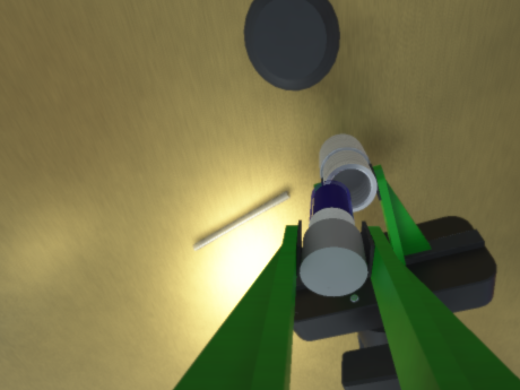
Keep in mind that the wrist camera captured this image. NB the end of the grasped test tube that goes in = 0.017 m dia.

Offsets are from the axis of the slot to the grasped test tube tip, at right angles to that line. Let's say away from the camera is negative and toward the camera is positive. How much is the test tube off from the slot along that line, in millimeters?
+2 mm
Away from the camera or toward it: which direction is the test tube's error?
Toward the camera.
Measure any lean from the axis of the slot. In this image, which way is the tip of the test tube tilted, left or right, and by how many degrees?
Right, 3 degrees
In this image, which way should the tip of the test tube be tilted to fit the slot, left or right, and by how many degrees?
Left, 3 degrees
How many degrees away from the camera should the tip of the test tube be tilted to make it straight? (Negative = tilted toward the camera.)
5°
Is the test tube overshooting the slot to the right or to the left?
left
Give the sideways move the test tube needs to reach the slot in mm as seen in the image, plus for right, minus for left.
+9 mm
